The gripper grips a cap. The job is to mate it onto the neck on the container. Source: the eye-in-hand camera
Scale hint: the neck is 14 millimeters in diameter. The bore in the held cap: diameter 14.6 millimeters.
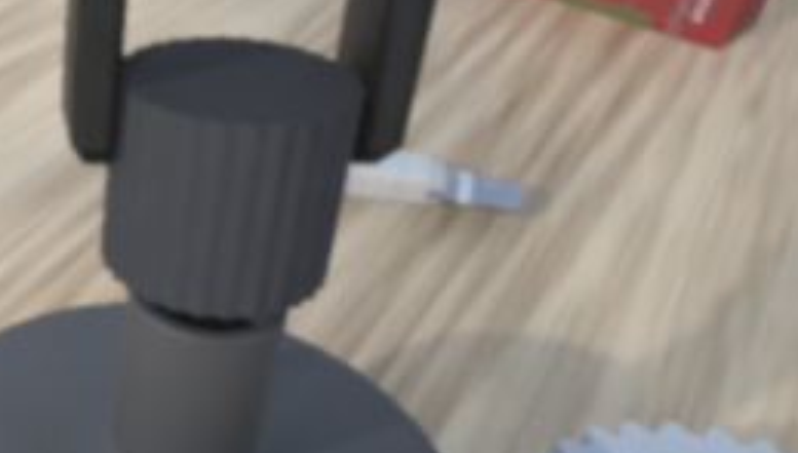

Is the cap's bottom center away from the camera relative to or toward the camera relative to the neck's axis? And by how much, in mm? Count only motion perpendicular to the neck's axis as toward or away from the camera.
Away, 0.1 mm

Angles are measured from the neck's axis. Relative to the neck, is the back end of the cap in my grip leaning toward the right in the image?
No

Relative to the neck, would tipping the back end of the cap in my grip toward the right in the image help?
Yes

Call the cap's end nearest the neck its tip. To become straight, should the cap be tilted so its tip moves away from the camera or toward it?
It should be tilted so its tip moves away from the camera.

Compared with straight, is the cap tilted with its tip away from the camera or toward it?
It's tilted with its tip toward the camera.
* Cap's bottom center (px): (211, 257)
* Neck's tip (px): (209, 291)
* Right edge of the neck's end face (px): (290, 305)
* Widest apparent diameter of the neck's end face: 162 px
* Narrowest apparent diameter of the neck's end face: 93 px
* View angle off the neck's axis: 54°
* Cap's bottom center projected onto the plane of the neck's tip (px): (205, 290)
